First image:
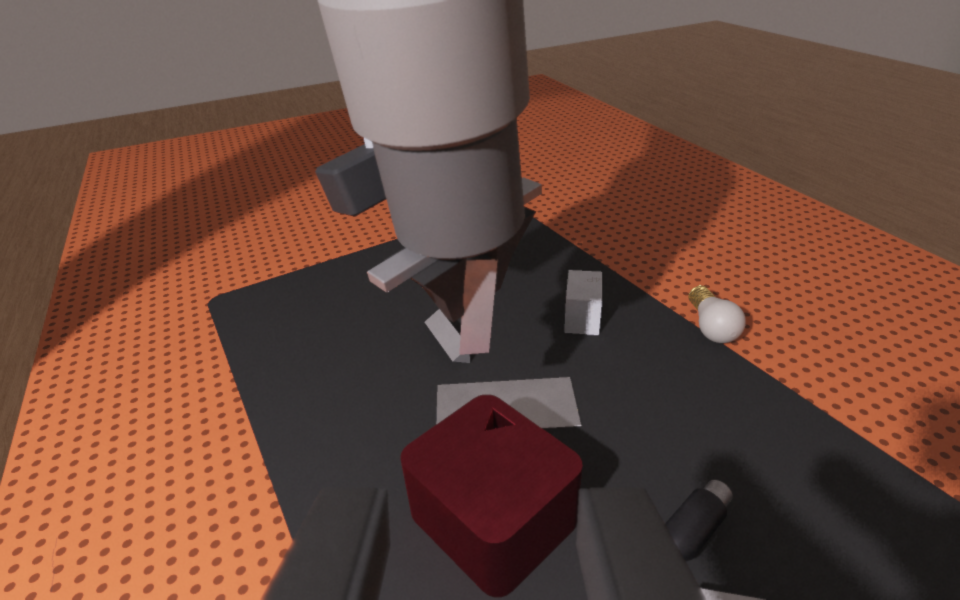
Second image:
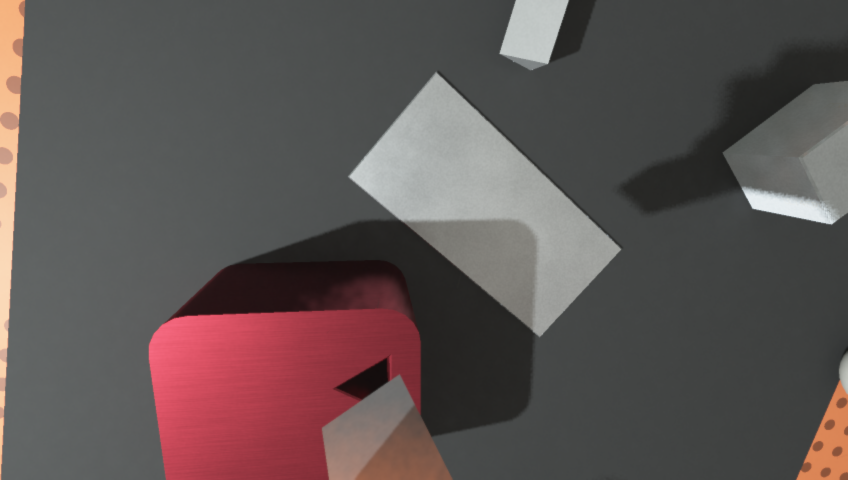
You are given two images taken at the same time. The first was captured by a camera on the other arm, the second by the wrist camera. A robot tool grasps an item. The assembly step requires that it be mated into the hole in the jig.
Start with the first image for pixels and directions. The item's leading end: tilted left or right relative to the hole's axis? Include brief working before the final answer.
Leading end at (472, 348)
50 mm back along its center line: (478, 262)
If it were straight, that would be at (466, 268)
The difference has a component of 12.6 px right
At about 2.08 px/mm, that's 12.6 / 2.08 = 6.1 mm
Its back end leans asin(6.1 / 50) = 7° that way, so its leading end points left
Answer: left
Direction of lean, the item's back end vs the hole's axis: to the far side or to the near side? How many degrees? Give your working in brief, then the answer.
If it were straight, the item would be seen about 50° from end-on
It's seen about 57° from end-on
Its back end leans 57 - 50 = 7° to the far side, so its leading end points to the near side
Answer: 7° to the far side
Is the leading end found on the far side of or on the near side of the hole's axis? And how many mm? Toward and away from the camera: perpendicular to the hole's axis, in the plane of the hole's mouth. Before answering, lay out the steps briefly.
The first image: leading end at (472, 348), hole at (497, 420)
The second image: leading end at (374, 419), hole at (372, 386)
Let g be the gap along the axis, d the offset away from the first image's camera, and s the offset to the right in the first image
s ≈ -11.1 mm
In the first image it looks 37.6 mm out along the axis: 0.68 g + 0.74 d + 0.02 s = 37.6
In the second image it looks 5.5 mm out along the axis: 0.5 g - 0.66 d + 0.57 s = 5.5
Solving: g = 41.2 mm, d = 13.3 mm
Answer: 13.3 mm to the far side
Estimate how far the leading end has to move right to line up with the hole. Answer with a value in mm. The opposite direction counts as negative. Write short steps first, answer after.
Leading end at (472, 348), hole at (497, 420)
Gap along the axis ≈ 41.3 mm
Pushed straight in, it lands at (476, 404)
Its miss has a component of 20.0 px left
Scale that way ≈ 1.79 px/mm
Offset = 20.0 / 1.79 = 11.2 mm
Answer: 11.2
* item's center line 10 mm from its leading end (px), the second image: (386, 455)
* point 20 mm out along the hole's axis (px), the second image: (372, 432)
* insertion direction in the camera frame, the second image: [-0.12, -0.23, 0.97]
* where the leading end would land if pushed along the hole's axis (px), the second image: (372, 325)
